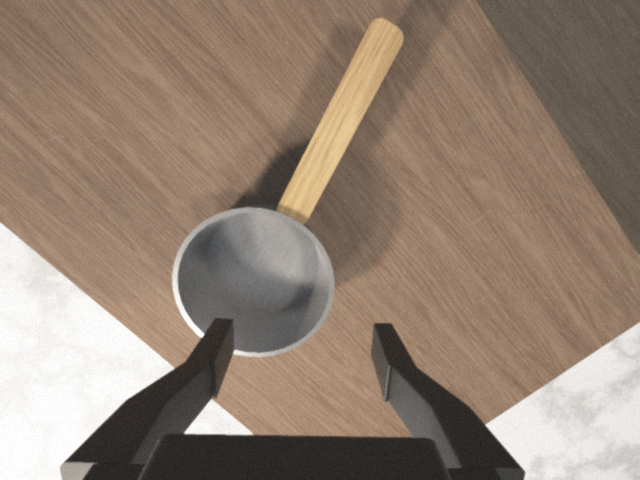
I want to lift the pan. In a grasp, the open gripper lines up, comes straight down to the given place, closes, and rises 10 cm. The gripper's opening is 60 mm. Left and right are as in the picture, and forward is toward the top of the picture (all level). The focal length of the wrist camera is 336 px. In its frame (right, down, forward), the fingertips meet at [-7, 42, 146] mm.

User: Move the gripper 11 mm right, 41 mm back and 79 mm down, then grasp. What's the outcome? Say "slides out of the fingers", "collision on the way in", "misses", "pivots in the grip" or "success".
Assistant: misses

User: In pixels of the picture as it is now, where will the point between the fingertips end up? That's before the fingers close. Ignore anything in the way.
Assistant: [322, 325]

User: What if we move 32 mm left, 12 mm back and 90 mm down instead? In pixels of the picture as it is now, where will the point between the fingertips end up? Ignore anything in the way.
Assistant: [260, 282]

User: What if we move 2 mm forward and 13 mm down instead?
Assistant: [304, 318]

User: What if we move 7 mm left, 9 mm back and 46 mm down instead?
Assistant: [293, 306]

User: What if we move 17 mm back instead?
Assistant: [304, 370]

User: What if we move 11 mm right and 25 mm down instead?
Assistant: [325, 309]

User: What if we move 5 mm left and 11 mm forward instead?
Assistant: [290, 313]

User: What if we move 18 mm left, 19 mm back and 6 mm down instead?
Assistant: [264, 365]

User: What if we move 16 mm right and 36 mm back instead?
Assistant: [339, 404]
